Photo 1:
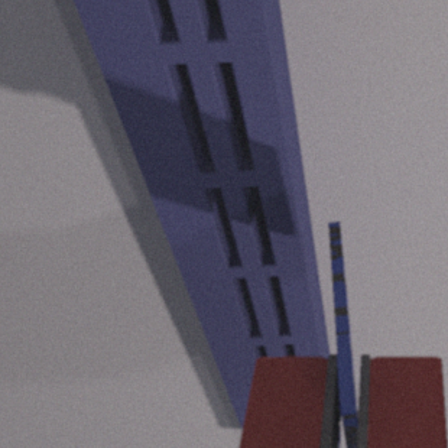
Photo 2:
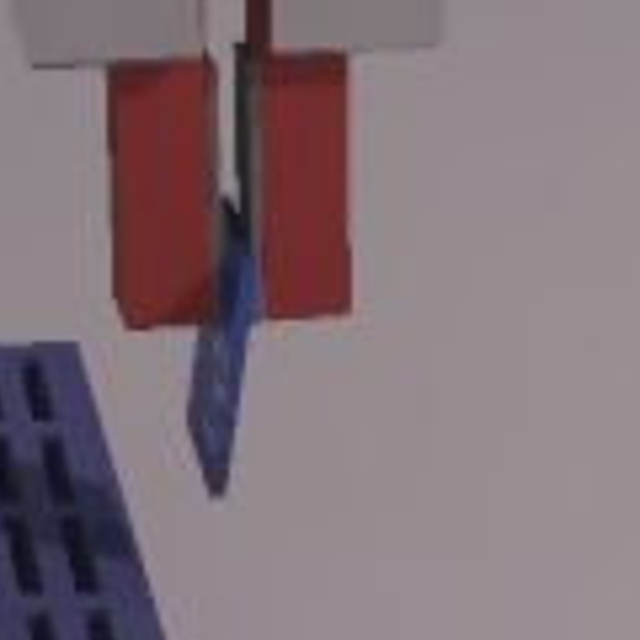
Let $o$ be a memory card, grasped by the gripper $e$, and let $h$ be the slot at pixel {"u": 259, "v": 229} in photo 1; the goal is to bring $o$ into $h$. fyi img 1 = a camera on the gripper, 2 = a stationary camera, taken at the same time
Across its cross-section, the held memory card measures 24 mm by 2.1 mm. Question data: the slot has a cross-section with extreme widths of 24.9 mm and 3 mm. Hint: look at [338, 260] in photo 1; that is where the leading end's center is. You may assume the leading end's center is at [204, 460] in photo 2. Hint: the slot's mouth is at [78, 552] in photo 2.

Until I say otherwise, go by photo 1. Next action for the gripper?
Tilt the memory card's back end 5 degrees to the left, pivoting on its leading end. Move the memory card 15.7 mm to the left and 6.1 mm further from the camera. Then push it straight in.
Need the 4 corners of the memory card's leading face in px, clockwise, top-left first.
[328, 221], [340, 220], [347, 293], [336, 294]
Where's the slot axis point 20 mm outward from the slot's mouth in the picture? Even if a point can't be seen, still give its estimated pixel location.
[246, 318]
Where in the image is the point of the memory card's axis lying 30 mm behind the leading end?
[351, 431]
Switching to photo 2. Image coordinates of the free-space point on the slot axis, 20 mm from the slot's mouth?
[82, 408]
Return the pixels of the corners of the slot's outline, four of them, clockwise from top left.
[57, 514], [79, 514], [100, 592], [77, 592]
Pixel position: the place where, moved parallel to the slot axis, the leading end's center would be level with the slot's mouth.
[201, 539]
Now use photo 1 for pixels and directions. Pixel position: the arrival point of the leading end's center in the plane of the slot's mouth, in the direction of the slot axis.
[339, 214]
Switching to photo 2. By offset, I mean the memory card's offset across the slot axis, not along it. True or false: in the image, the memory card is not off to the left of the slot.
True
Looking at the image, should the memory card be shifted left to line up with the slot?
Yes
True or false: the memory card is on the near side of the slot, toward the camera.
False
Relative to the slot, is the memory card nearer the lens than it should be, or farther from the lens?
Farther
